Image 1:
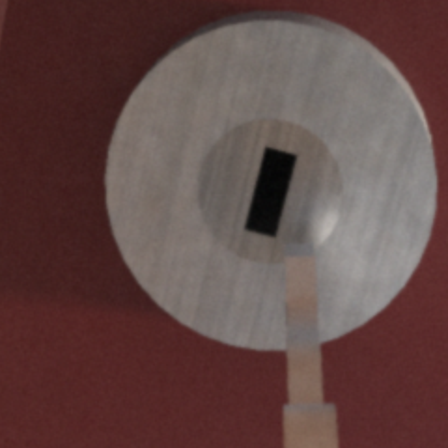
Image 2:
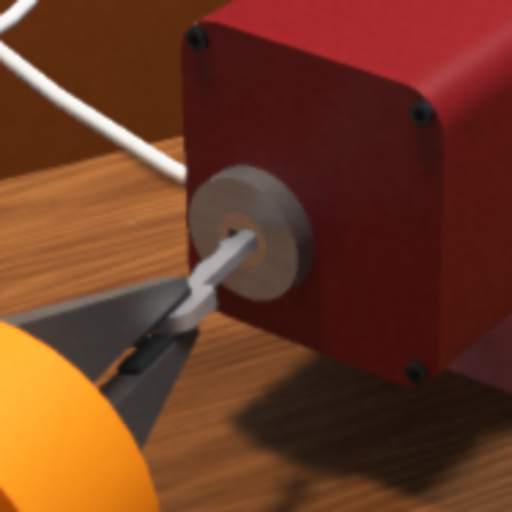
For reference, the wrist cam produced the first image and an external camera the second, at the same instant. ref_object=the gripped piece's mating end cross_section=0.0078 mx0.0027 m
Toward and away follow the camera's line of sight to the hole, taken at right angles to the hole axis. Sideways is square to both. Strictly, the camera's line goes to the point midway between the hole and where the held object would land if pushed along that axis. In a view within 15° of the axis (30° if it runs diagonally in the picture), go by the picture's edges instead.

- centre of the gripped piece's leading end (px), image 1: [298, 254]
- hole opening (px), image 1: [270, 192]
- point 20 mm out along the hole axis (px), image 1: [257, 249]
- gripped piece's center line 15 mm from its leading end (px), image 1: [302, 342]
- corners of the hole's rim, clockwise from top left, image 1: [265, 146], [297, 154], [275, 238], [243, 229]
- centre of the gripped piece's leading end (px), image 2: [247, 236]
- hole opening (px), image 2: [242, 239]
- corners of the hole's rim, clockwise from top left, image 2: [228, 228], [256, 238], [256, 250], [228, 239]
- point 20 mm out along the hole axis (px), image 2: [189, 276]
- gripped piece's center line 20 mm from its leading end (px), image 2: [211, 269]
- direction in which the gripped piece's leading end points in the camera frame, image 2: [0.33, -0.39, 0.86]
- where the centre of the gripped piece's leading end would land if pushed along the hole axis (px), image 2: [256, 229]
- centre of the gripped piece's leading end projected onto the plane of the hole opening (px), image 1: [300, 244]

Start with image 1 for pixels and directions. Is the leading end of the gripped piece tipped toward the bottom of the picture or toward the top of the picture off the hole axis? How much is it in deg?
15° up

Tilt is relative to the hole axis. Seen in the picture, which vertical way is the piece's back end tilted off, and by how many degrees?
Down, 15°

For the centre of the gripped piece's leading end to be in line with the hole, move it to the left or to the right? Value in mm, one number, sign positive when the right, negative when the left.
-2.8

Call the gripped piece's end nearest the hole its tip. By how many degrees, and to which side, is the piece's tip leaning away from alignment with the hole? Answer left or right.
3 degrees, left

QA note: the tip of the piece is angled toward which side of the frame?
Left

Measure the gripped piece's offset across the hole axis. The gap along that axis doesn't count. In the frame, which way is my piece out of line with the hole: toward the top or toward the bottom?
bottom

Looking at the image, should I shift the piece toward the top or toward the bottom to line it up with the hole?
Shift it toward the top of the image.

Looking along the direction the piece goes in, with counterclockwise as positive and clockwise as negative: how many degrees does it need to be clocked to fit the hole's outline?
-15°
